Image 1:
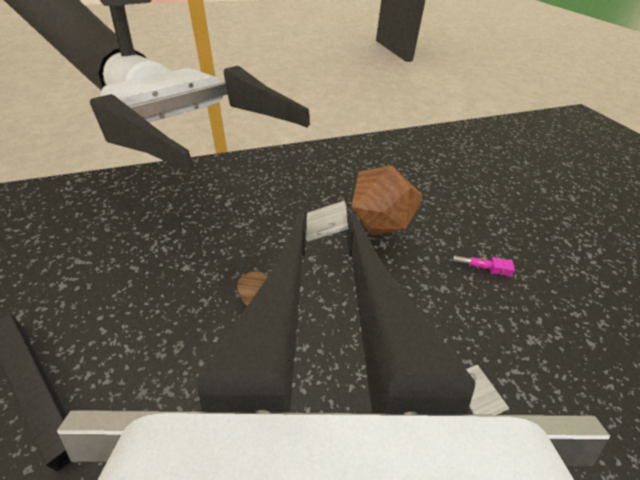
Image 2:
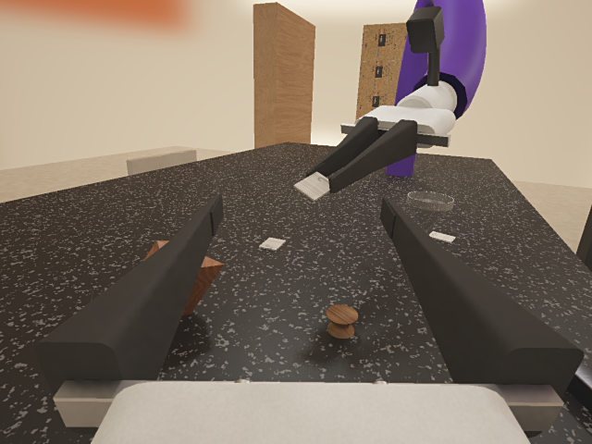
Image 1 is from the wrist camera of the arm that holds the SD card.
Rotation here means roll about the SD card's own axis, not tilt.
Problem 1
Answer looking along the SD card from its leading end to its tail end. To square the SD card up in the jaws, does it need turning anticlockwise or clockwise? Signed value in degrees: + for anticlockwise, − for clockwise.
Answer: 21
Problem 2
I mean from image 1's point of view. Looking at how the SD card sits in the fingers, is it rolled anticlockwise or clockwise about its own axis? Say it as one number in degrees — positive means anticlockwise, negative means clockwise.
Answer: 21
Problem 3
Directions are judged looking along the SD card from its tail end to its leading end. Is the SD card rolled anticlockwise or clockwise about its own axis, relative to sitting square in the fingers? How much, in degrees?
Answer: anticlockwise, 21°
